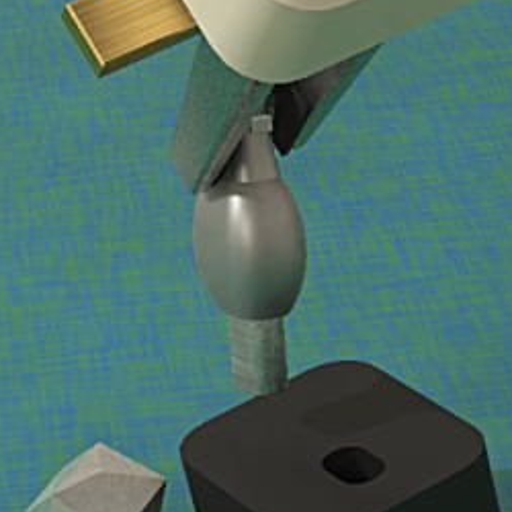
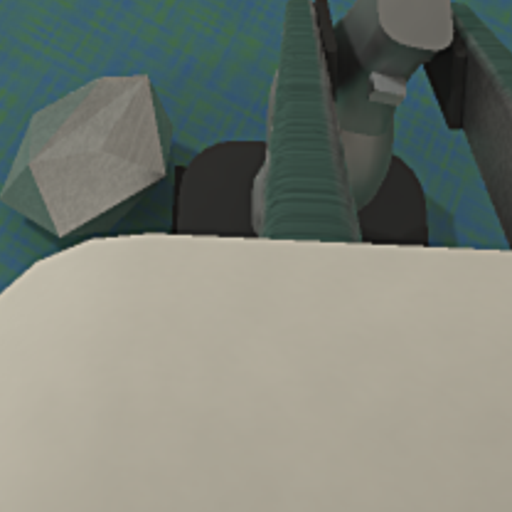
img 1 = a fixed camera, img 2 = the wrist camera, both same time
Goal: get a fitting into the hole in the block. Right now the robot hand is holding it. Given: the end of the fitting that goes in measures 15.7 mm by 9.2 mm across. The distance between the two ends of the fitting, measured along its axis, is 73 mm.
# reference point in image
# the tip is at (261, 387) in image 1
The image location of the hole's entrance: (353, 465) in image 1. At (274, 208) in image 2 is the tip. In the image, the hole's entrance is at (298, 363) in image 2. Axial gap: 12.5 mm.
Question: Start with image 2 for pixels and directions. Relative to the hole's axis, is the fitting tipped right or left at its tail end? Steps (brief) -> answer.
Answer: Tip at (274, 208)
50 mm back along its center line: (361, 71)
If it were straight, that would be at (286, 107)
The difference has a component of 78.7 px right
At about 6.32 px/mm, that's 78.7 / 6.32 = 12.5 mm
Its tail end leans asin(12.5 / 50) = 14° that way, so its tip points left
So: right
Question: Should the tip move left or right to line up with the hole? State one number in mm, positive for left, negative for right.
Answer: -3.8
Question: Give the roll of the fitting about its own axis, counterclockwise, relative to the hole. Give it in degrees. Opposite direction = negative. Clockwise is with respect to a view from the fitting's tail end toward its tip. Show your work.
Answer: Across its tip, its midline runs from (252, 204) to (296, 212)
Matched to the hole, that would run from (252, 205) to (295, 211)
So it's rolled about 2° clockwise
So: -2
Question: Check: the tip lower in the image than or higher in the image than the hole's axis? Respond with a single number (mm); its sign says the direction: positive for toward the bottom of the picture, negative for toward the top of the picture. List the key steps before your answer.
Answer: Tip at (274, 208), hole at (298, 363)
Gap along the axis ≈ 12.5 mm
Pushed straight in, it lands at (271, 227)
Its miss has a component of 135.7 px toward the top of the picture
Scale that way ≈ 5.35 px/mm
Offset = 135.7 / 5.35 = 25.4 mm
So: -25.4
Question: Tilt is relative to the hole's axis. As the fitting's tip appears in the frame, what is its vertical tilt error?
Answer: Tip tilted down
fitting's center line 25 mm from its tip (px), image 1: (252, 276)
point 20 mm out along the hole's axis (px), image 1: (334, 386)
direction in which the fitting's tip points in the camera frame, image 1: [0.07, 0.98, 0.19]
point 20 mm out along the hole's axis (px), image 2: (304, 340)
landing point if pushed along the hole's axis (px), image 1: (273, 435)
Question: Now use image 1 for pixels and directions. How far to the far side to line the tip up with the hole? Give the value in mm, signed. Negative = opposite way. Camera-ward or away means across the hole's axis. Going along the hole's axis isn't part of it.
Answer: -20.6
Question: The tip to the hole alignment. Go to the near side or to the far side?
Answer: near side
